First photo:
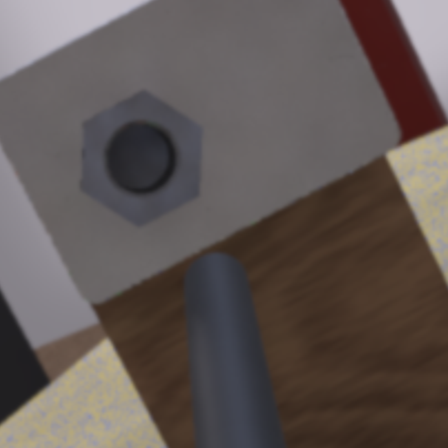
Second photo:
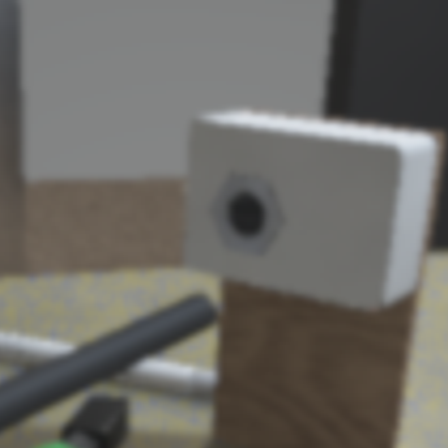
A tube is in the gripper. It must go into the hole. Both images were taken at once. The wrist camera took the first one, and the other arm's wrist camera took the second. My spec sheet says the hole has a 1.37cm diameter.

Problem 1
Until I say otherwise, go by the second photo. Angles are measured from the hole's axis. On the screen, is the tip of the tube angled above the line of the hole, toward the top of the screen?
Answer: Yes
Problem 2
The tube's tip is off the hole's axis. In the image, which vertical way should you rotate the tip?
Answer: Down
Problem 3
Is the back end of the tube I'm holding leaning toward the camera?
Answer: No.
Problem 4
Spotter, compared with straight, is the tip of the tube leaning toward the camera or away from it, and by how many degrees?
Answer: Toward the camera, 11°
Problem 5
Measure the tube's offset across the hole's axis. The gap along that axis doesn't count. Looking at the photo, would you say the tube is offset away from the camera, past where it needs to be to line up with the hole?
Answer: Yes
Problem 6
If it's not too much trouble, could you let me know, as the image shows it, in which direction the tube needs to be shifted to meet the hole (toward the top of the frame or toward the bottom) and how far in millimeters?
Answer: Toward the top of the frame, 23 mm
